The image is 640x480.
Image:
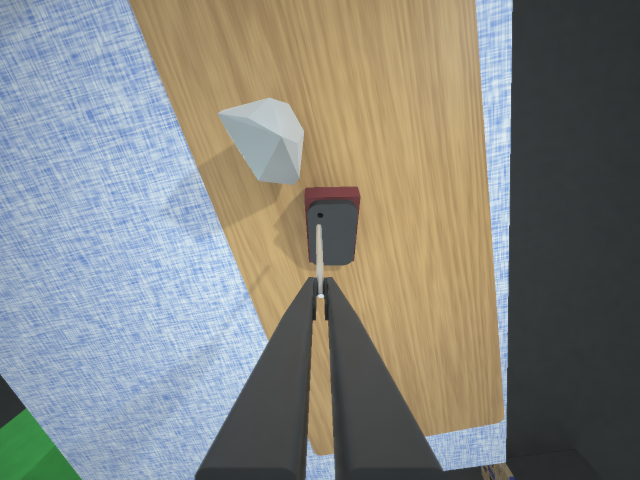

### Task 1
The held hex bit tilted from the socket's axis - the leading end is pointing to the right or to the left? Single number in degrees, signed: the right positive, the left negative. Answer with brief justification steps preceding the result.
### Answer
Leading end at (318, 226)
50 mm back along its center line: (320, 274)
If it were straight, that would be at (318, 274)
The difference has a component of 1.7 px to the right
At about 1.66 px/mm, that's 1.7 / 1.66 = 1.0 mm
Its rear end leans asin(1.0 / 50) = 1° that way, so its leading end points to the left
So: -1
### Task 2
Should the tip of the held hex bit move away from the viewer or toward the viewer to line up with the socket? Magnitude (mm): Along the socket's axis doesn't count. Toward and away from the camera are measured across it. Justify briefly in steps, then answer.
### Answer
Leading end at (318, 226), socket at (320, 215)
Gap along the axis ≈ 15.3 mm
Pushed straight in, it lands at (318, 215)
Its miss has a component of 0.3 px toward the viewer
Scale that way ≈ 1.04 px/mm
Offset = 0.3 / 1.04 = 0.3 mm
So: 0.3 mm away
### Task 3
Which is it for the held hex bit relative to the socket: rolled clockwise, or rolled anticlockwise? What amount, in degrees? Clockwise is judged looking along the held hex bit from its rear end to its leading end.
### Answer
Can't tell exactly from this view: probably between 34 deg clockwise and 17 deg anticlockwise. I'd look again from closer, or from another side.
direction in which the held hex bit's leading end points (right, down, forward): [-0.02, -0.65, 0.76]
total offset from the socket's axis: 1.1 mm
